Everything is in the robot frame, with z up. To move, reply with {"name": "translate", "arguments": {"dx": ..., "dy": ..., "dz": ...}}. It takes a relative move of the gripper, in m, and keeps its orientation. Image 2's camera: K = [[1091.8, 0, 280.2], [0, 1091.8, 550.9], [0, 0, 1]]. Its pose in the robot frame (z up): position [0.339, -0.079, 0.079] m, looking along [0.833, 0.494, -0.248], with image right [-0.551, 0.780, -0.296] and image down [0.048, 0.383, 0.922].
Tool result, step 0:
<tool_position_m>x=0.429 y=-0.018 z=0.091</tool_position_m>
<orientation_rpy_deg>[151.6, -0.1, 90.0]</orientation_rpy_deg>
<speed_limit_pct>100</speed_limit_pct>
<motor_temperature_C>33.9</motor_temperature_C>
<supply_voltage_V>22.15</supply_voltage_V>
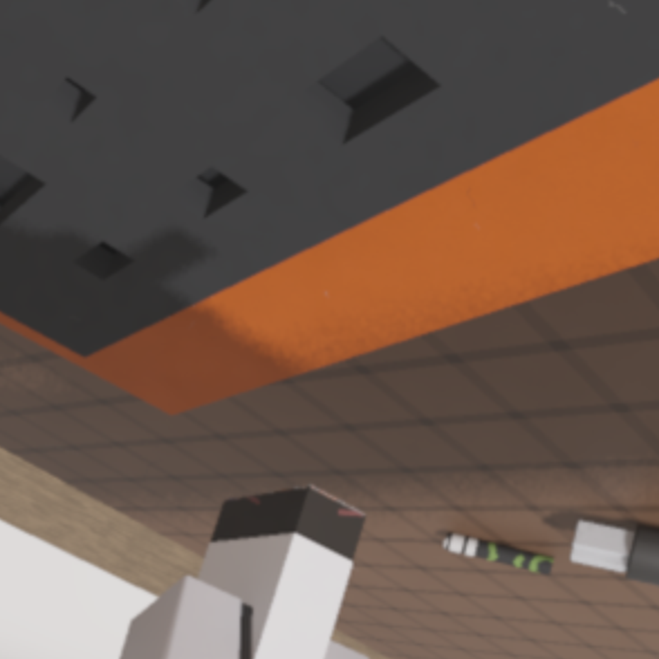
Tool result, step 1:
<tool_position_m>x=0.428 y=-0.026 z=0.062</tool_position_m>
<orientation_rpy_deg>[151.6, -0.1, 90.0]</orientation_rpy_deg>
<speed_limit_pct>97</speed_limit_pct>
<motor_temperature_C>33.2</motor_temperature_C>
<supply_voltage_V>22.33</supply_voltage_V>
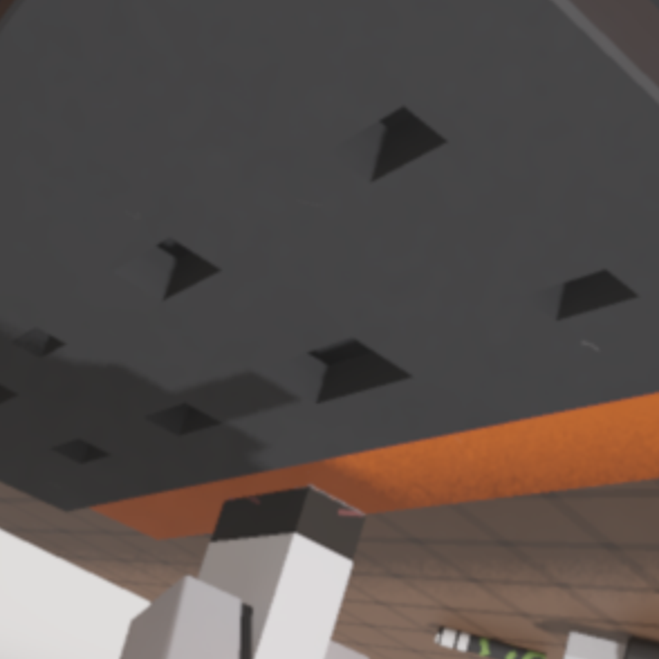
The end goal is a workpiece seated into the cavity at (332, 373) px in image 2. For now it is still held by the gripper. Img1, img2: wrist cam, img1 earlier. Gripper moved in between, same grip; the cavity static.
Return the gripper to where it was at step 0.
{"name": "translate", "arguments": {"dx": 0.001, "dy": 0.008, "dz": 0.029}}
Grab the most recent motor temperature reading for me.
33.2 C
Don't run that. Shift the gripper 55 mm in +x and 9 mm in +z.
{"name": "translate", "arguments": {"dx": 0.055, "dy": 0.000, "dz": 0.009}}
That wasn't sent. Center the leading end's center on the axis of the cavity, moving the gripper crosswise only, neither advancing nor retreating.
{"name": "translate", "arguments": {"dx": 0.000, "dy": 0.000, "dz": 0.000}}
